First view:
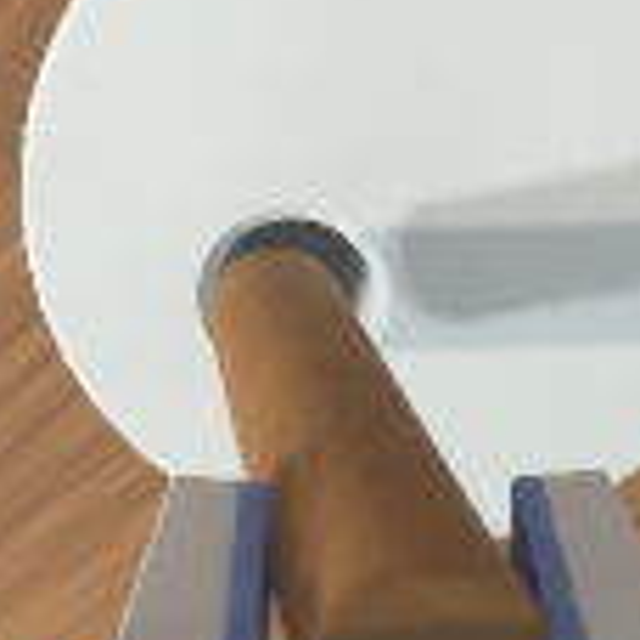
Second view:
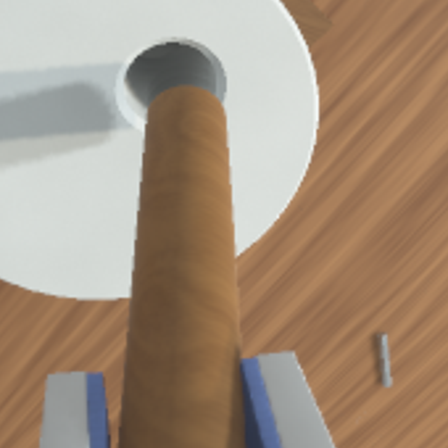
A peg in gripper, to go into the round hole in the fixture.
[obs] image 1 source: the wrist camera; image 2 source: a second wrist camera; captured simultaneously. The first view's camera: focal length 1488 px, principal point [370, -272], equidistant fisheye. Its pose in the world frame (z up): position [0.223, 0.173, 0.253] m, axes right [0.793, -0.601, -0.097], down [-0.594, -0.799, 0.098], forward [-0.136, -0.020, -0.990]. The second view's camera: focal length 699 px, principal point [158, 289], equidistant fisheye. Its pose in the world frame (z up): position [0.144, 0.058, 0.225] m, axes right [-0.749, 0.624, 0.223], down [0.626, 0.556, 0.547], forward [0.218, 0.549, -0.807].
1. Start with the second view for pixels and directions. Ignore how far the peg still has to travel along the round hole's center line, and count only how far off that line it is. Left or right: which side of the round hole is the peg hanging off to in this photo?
right

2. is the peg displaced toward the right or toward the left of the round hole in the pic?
toward the right
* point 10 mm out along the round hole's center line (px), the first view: [291, 326]
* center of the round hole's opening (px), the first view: [293, 299]

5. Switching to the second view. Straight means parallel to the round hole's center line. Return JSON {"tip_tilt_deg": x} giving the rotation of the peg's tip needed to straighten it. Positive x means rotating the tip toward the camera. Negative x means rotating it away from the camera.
{"tip_tilt_deg": -2}
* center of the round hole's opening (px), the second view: [171, 89]
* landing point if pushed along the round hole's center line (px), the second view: [179, 96]
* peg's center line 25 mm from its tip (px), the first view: [302, 378]
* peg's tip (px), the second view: [186, 120]

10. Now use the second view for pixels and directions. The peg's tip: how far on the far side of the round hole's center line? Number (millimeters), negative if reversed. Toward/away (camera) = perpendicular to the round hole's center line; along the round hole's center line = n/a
2.3

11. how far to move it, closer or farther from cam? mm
closer, 2.3 mm
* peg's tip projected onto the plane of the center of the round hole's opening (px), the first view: [279, 284]

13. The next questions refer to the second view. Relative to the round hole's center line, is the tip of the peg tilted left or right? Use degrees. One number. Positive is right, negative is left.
9

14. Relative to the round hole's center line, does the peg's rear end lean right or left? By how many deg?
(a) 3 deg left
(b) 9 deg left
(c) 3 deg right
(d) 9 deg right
b
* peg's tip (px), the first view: [276, 314]
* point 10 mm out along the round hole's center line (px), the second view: [176, 109]
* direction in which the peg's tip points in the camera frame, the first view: [-0.17, 0.11, 0.98]
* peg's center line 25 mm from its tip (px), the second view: [185, 194]

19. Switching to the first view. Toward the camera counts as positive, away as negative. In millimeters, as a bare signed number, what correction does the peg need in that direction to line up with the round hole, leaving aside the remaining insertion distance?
-1.8

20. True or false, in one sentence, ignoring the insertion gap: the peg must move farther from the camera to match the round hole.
True, it must move farther from the camera.
